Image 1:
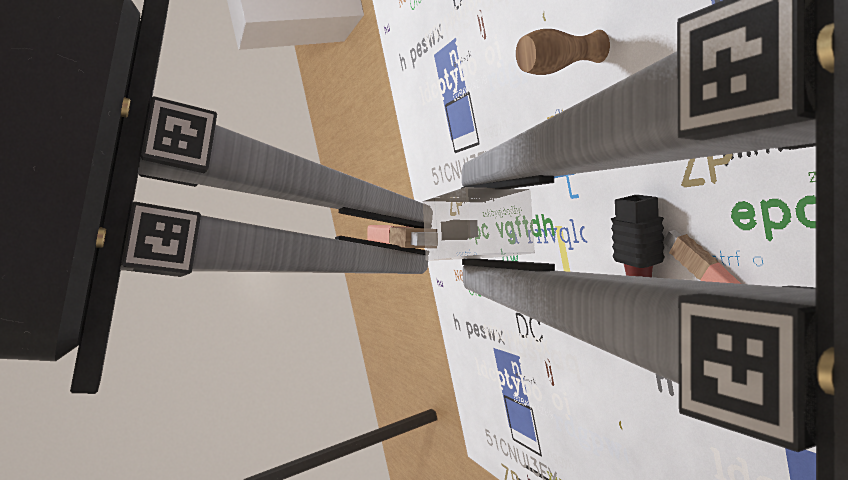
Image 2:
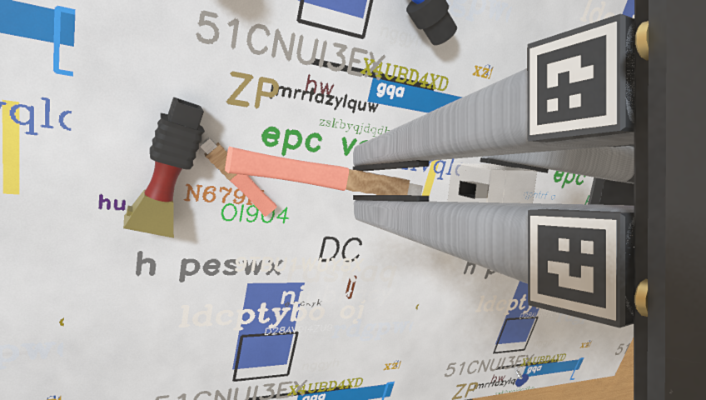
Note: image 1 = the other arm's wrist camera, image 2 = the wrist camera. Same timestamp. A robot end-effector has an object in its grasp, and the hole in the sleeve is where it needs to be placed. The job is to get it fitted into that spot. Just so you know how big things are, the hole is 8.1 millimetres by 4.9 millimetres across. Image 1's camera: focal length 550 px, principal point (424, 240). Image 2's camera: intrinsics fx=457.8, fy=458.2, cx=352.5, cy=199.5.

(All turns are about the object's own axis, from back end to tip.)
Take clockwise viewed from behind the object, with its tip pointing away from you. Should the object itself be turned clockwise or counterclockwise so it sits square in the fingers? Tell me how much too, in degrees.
counterclockwise, 7°

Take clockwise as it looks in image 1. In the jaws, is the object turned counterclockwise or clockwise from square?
counterclockwise

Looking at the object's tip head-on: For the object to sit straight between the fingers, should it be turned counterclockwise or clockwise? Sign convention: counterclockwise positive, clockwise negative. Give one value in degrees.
-7

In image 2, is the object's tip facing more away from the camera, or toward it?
away

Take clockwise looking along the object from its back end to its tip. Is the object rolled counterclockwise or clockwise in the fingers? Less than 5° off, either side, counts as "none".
clockwise

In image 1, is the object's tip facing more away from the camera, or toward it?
toward
